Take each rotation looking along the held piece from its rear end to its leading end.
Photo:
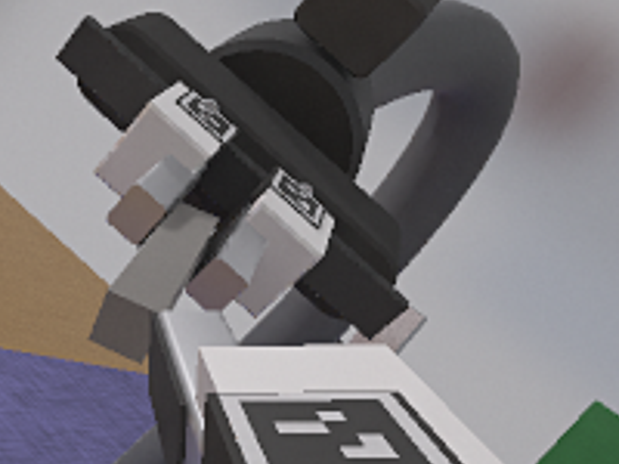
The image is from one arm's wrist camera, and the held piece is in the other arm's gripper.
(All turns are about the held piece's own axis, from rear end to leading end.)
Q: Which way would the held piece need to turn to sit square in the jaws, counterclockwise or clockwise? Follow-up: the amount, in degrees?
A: 19 degrees counterclockwise
